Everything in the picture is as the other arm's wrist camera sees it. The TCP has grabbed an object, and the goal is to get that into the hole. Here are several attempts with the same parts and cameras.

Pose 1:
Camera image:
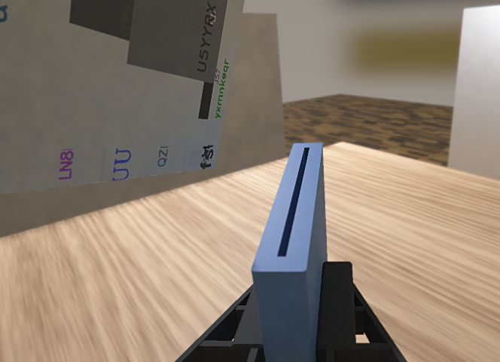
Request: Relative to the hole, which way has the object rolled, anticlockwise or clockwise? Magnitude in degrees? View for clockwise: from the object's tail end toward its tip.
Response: 19° clockwise
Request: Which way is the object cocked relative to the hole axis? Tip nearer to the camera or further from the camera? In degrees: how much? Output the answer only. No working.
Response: 9° nearer
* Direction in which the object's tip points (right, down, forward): [-0.23, 0.95, 0.20]

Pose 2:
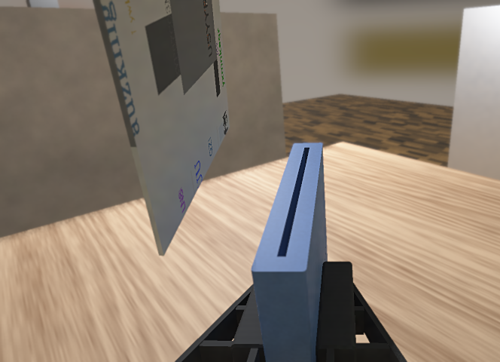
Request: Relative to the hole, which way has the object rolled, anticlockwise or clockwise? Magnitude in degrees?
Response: 2° anticlockwise
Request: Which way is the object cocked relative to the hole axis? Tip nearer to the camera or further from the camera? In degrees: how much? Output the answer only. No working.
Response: 9° further
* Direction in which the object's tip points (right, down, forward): [-0.06, 0.83, 0.56]

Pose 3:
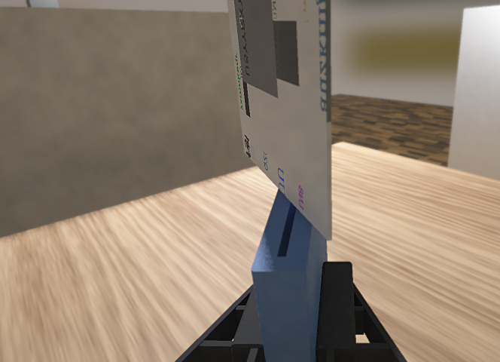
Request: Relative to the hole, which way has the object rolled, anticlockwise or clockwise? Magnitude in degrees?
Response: 30° anticlockwise
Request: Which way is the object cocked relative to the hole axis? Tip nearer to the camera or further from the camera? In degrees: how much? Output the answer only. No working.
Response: 1° nearer
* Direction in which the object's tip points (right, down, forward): [0.02, 0.91, 0.42]

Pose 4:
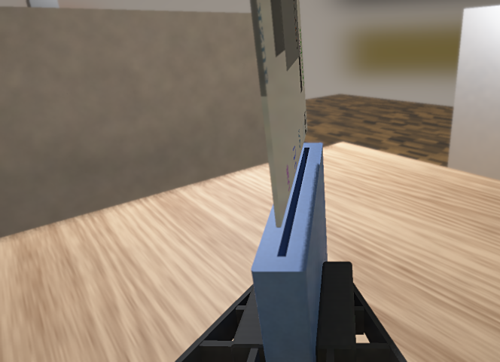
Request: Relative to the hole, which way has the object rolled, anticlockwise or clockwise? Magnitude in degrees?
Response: 0°
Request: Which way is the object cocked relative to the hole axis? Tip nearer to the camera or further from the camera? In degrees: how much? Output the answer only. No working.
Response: 0°
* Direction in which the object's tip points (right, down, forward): [0.04, 0.90, 0.44]

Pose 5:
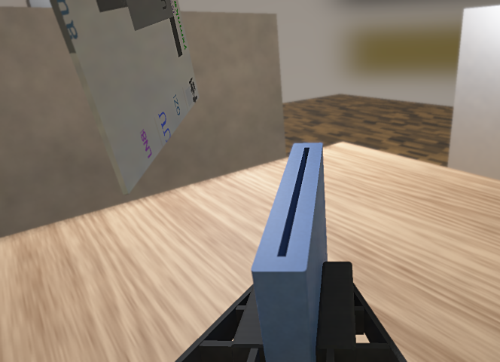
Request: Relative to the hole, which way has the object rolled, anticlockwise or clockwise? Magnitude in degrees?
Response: 7° anticlockwise
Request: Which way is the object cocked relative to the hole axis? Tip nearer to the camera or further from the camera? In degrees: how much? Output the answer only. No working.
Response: 4° further
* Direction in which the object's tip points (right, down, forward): [0.05, 0.86, 0.50]

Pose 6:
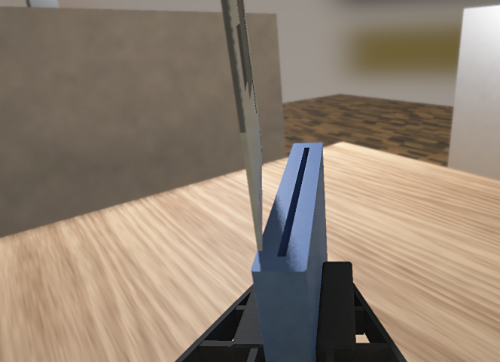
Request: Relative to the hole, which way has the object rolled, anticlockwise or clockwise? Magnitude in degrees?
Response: 11° anticlockwise
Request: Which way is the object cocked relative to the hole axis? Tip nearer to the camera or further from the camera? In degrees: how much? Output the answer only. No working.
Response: 0°
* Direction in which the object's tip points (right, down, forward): [0.04, 0.90, 0.44]

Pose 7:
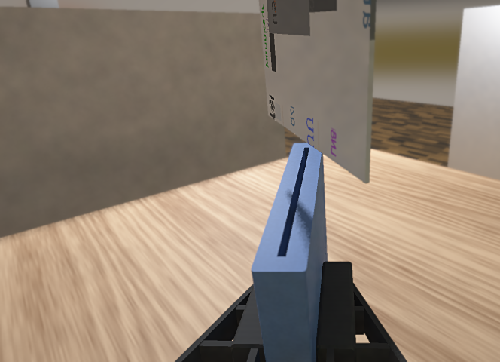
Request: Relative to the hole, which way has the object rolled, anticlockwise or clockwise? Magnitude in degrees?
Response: 28° anticlockwise
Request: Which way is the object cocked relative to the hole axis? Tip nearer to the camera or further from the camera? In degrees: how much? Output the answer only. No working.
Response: 2° nearer
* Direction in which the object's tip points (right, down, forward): [0.02, 0.91, 0.41]

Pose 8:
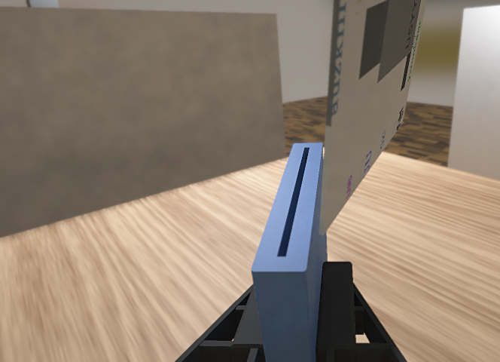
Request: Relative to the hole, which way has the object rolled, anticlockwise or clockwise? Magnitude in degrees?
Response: 23° clockwise
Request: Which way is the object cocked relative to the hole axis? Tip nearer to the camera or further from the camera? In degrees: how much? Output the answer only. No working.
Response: 10° further
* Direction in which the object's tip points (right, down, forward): [-0.05, 0.81, 0.58]
